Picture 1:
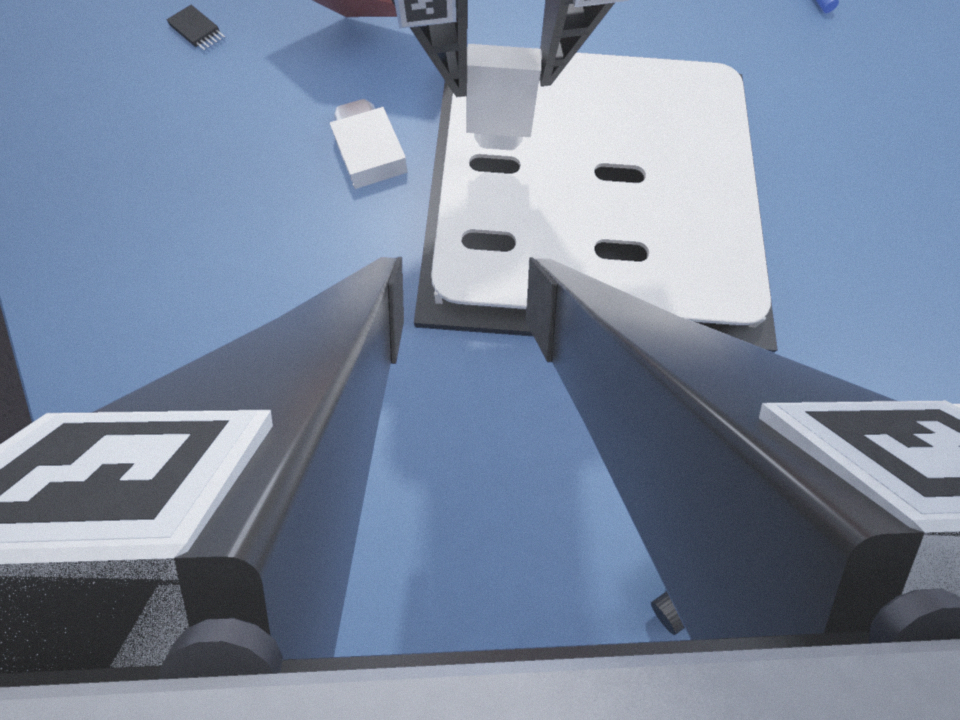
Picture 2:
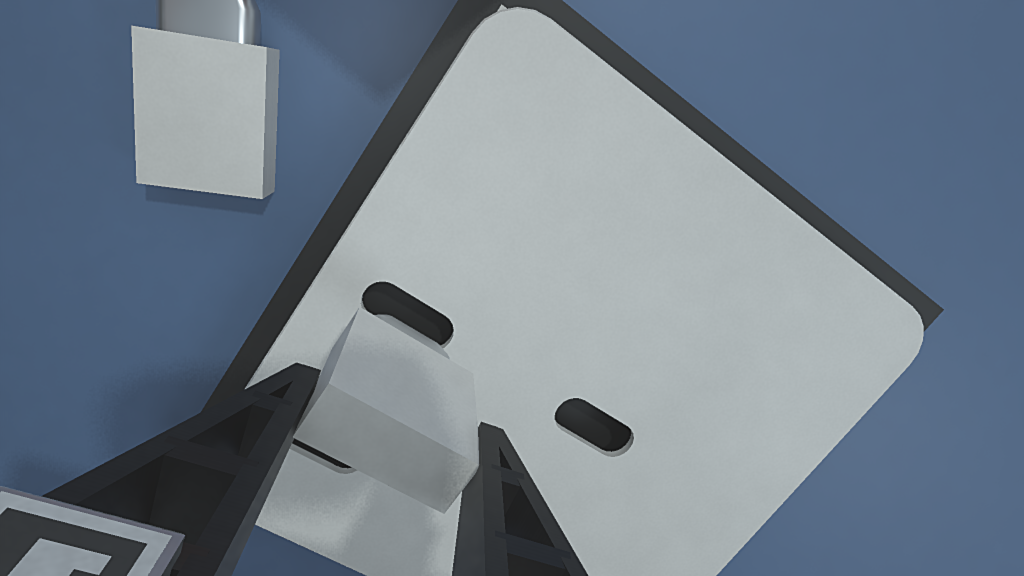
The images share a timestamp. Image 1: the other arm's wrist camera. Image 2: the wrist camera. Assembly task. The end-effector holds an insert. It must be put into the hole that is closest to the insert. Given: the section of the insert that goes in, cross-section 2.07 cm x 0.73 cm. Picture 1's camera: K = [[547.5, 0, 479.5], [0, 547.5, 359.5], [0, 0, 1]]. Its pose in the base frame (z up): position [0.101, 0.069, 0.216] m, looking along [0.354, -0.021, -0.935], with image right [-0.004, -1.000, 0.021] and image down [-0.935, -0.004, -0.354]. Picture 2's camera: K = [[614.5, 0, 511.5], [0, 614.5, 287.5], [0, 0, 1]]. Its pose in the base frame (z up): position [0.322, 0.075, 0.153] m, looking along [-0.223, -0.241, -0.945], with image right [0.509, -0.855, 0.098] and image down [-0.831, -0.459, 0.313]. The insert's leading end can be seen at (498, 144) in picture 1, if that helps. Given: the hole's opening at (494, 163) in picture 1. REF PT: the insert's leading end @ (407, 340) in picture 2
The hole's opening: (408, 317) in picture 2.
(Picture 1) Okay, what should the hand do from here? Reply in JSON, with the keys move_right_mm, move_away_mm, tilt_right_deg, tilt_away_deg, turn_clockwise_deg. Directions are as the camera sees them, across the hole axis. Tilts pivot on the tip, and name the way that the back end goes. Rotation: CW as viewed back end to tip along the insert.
{"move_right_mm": -0.8, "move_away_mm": 0.1, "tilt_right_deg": 0, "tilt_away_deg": 0, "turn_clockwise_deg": 0}

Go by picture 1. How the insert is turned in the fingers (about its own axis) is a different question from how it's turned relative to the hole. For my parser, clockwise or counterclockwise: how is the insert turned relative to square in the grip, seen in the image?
clockwise

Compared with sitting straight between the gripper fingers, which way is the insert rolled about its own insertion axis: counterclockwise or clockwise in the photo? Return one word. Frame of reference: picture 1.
clockwise

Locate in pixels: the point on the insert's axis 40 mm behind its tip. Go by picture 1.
(503, 64)

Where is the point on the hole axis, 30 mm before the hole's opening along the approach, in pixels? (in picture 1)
(498, 112)

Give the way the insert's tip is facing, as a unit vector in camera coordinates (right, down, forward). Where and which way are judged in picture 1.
[-0.02, 0.35, 0.93]

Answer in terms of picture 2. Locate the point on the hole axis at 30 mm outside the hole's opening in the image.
(398, 373)

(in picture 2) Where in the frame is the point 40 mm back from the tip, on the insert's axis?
(391, 441)

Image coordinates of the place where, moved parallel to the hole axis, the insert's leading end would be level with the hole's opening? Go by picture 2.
(410, 319)

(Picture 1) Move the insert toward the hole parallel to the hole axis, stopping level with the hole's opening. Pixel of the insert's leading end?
(496, 164)

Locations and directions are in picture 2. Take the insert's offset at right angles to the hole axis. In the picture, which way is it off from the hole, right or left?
right
